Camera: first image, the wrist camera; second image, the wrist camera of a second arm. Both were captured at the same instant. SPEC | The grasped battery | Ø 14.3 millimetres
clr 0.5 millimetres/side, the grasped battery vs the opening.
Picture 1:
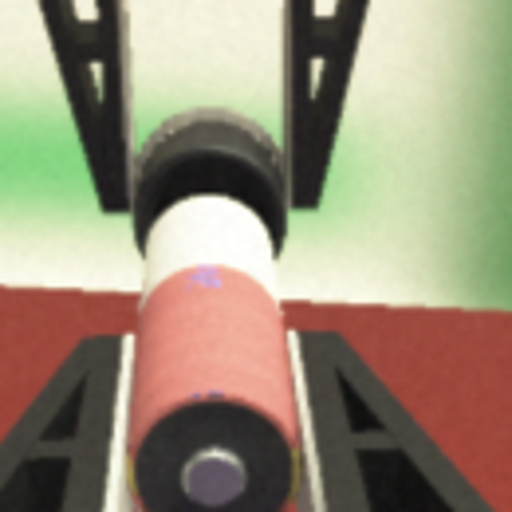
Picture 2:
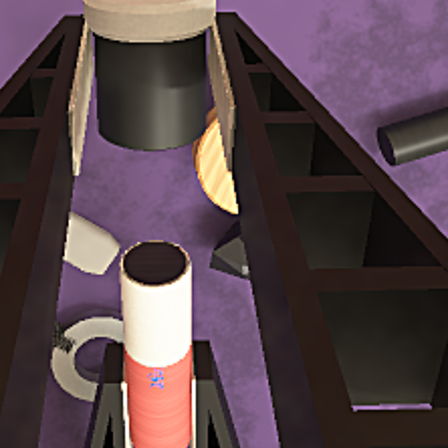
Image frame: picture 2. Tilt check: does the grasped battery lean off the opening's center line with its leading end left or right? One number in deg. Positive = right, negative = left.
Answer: -1

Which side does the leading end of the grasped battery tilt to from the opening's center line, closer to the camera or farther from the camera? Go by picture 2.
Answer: closer

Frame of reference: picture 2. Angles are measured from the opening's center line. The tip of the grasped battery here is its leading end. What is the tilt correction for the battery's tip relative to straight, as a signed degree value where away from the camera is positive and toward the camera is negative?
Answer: +6°

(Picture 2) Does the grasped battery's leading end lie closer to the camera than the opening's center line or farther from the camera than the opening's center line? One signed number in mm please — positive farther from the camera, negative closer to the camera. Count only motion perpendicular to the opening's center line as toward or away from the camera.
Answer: -2.9

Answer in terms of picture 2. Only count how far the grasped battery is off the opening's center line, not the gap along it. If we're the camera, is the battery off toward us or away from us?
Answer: toward us
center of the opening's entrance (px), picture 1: (209, 224)
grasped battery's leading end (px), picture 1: (208, 256)
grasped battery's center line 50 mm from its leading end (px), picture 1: (214, 473)
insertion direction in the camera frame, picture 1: [-0.01, -0.38, 0.93]
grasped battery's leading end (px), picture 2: (154, 261)
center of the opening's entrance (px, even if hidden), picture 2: (152, 127)
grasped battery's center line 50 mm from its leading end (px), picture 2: (160, 432)
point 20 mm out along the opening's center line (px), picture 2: (154, 218)
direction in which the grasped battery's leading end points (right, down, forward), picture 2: [-0.03, -0.91, -0.41]
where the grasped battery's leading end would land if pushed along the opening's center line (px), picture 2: (152, 133)
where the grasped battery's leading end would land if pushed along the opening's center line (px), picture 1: (209, 203)

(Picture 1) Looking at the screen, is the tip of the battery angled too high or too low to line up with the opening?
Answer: Too high

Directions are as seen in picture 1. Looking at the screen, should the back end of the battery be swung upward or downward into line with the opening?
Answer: upward
